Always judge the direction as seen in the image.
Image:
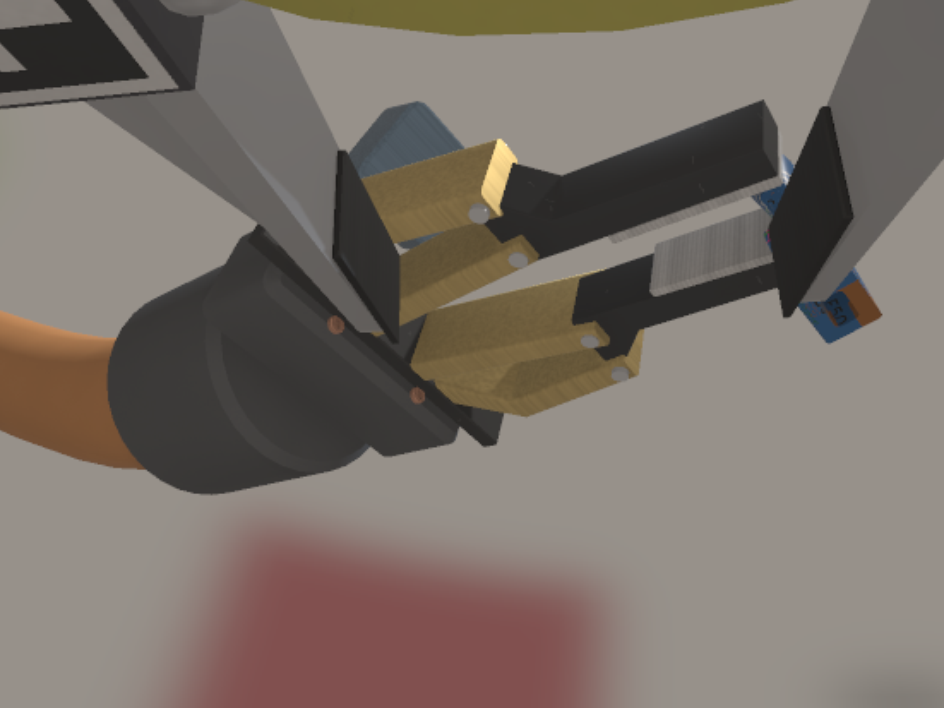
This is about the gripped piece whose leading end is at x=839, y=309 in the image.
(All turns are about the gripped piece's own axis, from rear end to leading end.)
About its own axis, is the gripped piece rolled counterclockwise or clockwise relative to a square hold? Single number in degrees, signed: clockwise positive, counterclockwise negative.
-5
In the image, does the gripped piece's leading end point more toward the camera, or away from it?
Toward
